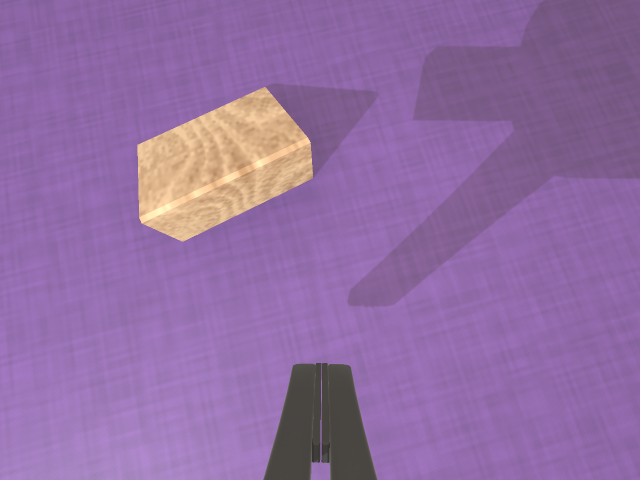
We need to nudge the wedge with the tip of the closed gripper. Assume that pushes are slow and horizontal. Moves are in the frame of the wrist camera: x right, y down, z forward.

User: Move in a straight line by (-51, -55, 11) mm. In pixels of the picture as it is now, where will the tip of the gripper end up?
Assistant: (166, 188)

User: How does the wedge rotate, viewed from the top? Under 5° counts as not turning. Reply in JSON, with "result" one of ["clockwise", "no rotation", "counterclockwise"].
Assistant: {"result": "clockwise"}
